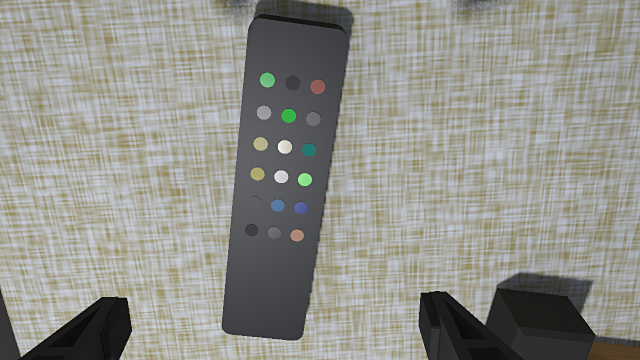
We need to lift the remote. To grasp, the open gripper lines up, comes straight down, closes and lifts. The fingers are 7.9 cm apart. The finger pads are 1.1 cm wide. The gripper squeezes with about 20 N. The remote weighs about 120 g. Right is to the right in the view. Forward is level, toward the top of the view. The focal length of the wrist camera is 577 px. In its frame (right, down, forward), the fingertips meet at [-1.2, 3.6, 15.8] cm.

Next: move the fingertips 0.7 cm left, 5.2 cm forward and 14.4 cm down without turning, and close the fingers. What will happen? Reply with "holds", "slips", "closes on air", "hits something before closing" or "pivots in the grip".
holds

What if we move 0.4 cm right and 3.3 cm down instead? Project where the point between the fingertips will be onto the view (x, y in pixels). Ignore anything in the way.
[291, 251]

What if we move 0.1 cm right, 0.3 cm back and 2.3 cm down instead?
[283, 275]

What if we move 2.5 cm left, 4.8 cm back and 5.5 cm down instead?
[222, 332]

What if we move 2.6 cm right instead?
[370, 310]

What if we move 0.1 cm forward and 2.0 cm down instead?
[278, 270]

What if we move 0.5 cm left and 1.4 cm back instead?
[257, 353]
